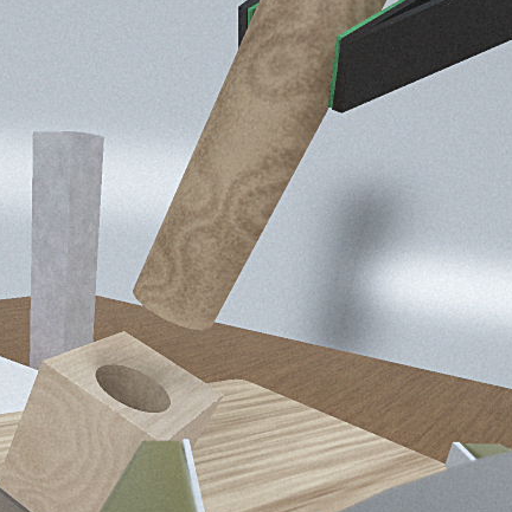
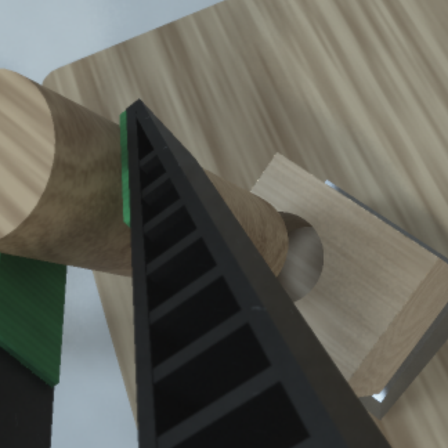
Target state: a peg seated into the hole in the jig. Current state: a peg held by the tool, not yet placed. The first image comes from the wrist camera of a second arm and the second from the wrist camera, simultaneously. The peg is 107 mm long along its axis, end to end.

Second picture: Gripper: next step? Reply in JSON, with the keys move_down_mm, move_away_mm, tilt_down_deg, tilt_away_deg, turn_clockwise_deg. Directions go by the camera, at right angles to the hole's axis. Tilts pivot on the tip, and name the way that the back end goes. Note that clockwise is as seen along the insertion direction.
{"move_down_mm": 0.0, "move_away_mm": 0.0, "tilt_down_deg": 0, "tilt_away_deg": 0, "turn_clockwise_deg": 0}
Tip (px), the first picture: (172, 307)
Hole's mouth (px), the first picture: (133, 387)
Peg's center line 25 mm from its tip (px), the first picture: (208, 234)
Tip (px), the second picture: (237, 244)
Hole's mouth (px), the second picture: (277, 258)
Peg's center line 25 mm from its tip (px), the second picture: (199, 231)
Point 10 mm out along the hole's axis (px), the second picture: (266, 254)
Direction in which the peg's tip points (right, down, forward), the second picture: [0.48, 0.17, 0.86]
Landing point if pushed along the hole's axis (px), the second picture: (277, 258)
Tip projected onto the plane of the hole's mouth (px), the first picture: (133, 387)

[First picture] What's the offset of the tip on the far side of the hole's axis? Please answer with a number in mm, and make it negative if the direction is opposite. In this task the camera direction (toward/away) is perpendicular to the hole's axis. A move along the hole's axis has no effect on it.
0.0
